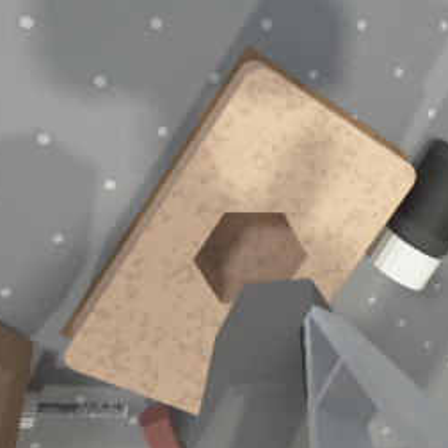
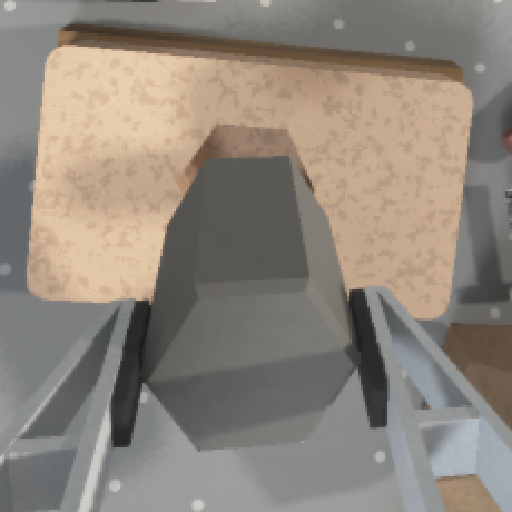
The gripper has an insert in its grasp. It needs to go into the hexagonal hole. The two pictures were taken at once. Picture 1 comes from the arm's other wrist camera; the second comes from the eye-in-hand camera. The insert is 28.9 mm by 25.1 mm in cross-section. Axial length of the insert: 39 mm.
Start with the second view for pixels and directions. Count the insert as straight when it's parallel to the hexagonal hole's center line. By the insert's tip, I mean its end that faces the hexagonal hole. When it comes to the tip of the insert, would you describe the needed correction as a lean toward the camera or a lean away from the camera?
Away

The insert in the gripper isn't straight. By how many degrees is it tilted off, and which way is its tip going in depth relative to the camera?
10°, tip toward the camera

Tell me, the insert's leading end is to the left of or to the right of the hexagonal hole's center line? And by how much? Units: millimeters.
right, 0.5 mm

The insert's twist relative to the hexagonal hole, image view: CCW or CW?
CCW

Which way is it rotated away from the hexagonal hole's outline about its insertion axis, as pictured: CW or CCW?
CCW

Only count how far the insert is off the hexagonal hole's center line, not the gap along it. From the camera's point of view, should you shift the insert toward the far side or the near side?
The far side

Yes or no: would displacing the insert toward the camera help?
No
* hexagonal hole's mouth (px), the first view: [251, 258]
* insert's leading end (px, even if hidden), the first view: [280, 328]
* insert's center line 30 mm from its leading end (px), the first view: [280, 416]
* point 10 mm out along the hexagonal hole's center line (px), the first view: [256, 275]
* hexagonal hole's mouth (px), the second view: [246, 186]
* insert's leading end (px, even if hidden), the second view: [248, 218]
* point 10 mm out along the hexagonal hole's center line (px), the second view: [246, 200]
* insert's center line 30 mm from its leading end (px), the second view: [251, 326]
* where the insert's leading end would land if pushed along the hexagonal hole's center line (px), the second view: [248, 171]
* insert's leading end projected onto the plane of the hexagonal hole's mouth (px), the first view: [261, 264]

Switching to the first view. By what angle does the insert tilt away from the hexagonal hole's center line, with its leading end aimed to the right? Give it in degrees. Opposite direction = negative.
+8

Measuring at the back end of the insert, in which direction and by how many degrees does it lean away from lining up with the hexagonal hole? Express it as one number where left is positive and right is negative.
+8°

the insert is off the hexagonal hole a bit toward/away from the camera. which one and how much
away, 2.7 mm
